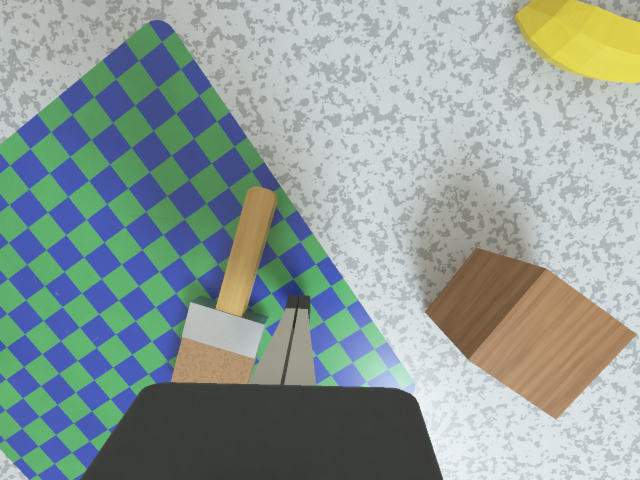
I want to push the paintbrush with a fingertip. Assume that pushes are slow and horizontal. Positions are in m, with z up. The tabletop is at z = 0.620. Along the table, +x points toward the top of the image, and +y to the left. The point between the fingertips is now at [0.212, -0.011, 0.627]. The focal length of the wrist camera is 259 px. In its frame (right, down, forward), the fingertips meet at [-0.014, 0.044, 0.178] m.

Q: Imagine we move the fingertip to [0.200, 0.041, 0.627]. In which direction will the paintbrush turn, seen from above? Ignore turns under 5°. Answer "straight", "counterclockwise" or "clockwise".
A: straight
